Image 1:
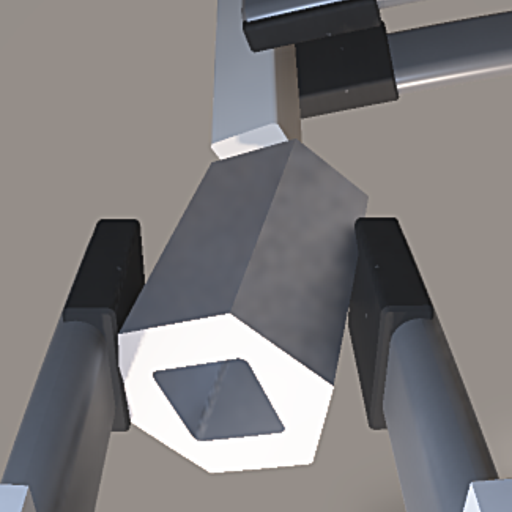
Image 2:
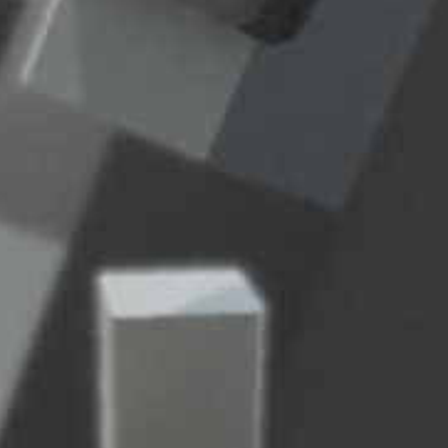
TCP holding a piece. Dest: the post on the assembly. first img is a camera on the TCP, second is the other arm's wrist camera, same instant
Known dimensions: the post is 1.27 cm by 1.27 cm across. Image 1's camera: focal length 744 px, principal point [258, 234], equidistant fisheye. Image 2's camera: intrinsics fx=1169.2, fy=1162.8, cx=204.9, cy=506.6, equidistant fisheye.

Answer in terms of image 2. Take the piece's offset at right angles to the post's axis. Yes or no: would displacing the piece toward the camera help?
No
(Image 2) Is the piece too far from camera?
No
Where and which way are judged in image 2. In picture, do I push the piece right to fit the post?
Yes
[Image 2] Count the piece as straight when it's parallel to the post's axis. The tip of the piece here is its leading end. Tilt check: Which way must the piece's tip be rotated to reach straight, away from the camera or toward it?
The tip must be rotated 8° away from the camera.
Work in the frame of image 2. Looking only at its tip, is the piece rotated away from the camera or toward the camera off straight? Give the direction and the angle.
Toward the camera, 8°
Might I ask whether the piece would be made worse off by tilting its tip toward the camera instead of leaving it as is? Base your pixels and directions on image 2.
Yes
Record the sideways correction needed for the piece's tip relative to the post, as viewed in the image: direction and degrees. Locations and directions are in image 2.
Right, 22°
